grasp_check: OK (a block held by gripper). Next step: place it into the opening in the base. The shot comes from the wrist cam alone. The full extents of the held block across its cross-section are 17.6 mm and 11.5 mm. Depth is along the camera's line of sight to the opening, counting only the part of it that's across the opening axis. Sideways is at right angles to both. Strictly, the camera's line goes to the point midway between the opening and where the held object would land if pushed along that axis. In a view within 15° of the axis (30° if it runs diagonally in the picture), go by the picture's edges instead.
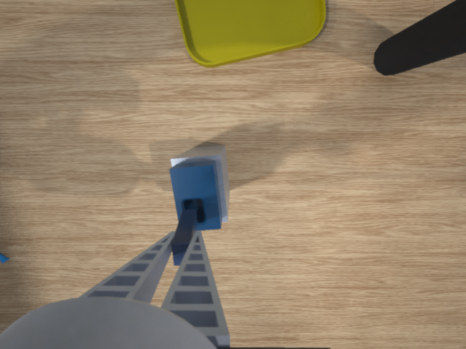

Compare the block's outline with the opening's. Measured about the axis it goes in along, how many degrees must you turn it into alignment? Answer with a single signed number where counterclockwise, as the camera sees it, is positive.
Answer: +6 degrees
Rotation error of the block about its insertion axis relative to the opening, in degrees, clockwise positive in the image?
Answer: +6
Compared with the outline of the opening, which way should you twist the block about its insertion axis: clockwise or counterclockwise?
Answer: Twist it counterclockwise.
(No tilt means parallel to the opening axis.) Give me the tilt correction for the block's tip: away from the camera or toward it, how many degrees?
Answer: Away from the camera, 3°
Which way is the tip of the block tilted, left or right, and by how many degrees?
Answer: Left, 7 degrees
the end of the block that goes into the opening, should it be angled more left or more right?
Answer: right
